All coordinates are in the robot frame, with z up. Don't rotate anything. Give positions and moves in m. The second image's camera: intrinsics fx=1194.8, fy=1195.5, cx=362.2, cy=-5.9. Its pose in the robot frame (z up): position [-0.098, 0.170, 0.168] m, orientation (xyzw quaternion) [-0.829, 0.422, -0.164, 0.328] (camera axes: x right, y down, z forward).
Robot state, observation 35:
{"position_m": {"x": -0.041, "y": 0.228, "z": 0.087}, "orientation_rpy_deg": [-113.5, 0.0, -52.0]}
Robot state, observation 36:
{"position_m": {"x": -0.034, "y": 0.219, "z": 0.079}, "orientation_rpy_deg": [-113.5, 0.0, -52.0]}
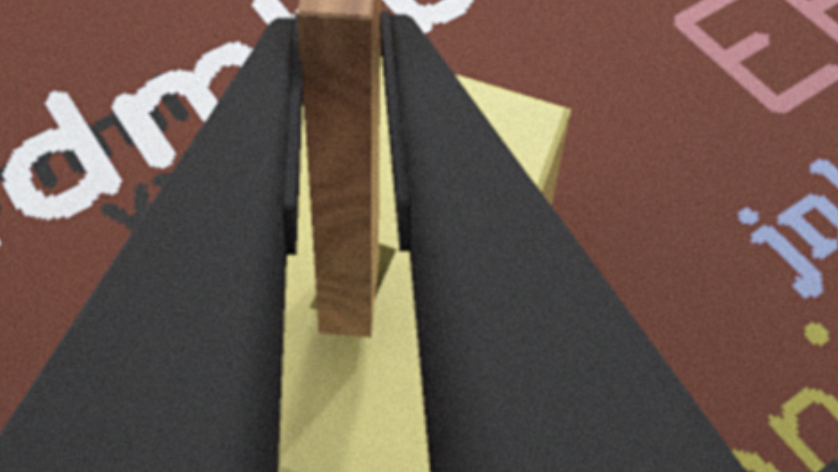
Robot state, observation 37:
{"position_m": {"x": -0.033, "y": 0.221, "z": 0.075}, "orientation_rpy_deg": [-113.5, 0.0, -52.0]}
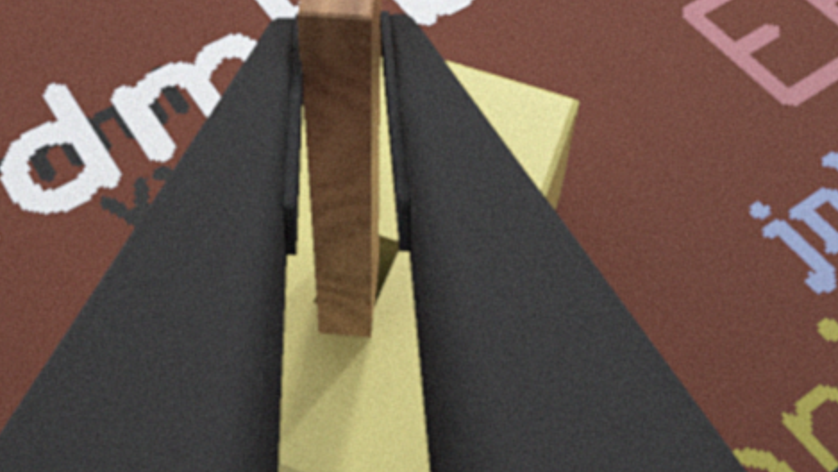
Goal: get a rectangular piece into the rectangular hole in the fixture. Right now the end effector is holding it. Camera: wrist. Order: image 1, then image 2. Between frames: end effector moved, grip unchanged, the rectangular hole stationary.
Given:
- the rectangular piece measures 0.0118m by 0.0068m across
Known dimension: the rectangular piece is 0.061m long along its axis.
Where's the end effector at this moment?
{"x": -0.033, "y": 0.221, "z": 0.075}
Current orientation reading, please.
[-113.5, 0.0, -52.0]
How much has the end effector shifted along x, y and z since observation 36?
{"x": 0.001, "y": 0.002, "z": -0.004}
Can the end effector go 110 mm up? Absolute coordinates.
{"x": -0.033, "y": 0.221, "z": 0.185}
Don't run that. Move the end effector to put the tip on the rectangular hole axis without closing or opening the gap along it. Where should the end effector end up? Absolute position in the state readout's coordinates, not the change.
{"x": -0.029, "y": 0.222, "z": 0.075}
